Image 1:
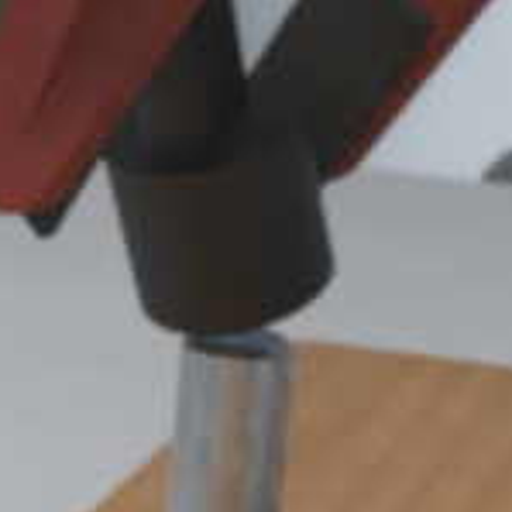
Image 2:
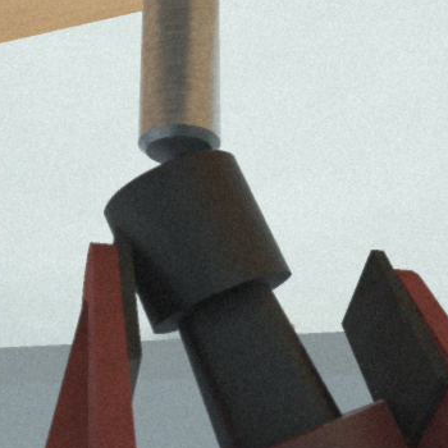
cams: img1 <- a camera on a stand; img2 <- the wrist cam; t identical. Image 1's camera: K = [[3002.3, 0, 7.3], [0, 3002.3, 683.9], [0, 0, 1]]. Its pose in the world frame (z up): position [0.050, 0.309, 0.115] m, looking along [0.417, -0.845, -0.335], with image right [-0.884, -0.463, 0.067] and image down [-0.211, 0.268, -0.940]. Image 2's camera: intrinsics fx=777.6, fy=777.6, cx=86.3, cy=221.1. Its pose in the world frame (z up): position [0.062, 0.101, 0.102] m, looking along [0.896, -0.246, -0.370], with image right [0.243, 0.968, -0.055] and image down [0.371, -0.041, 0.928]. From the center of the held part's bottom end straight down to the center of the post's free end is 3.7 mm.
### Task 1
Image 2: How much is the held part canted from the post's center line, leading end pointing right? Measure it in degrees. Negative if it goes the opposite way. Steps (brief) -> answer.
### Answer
Leading end at [168, 185]
20 mm back along its center line: [243, 351]
If it were straight, that would be at [165, 362]
The difference has a component of 78.7 px right
At about 9.72 px/mm, that's 78.7 / 9.72 = 8.1 mm
Its rear end leans asin(8.1 / 20) = 24° that way, so its leading end points left
Final answer: -24

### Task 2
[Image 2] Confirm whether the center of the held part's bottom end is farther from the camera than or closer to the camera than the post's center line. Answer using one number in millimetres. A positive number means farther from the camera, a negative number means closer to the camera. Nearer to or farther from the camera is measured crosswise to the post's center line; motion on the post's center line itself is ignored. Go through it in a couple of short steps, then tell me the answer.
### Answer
Image 2: leading end at [168, 185], post at [179, 151]
Image 1: leading end at [238, 285], post at [240, 335]
Let g be the gap along the axis, d the offset away from image 2's camera, and s the offset to the right in image 2
s ≈ -1.1 mm
In image 2 it looks 3.9 mm out along the axis: 0.89 g + 0.45 d = 3.9
In image 1 it looks -0.6 mm across the axis (right is positive): -0.86 d - 0.51 s = -0.6
Solving: g = 3.7 mm, d = 1.4 mm
Final answer: 1.4

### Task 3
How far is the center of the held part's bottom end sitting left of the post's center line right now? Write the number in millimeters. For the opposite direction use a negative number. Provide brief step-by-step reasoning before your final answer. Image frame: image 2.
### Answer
Leading end at [168, 185], post at [179, 151]
Gap along the axis ≈ 3.7 mm
Pushed straight on, it lands at [169, 156]
Its miss has a component of 9.9 px left
Scale that way ≈ 8.86 px/mm
Offset = 9.9 / 8.86 = 1.1 mm
Final answer: 1.1

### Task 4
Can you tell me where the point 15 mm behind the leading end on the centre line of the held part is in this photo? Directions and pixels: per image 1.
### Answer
[199, 119]

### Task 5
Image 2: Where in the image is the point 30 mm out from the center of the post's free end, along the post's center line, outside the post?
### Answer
[175, 423]

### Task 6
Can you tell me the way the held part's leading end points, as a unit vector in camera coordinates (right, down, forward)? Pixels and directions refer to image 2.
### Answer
[-0.36, -0.88, 0.31]

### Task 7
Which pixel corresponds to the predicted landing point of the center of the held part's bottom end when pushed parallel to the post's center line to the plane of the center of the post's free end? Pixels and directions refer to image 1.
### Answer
[233, 330]

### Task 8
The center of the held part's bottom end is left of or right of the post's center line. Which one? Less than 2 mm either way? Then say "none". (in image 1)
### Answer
none
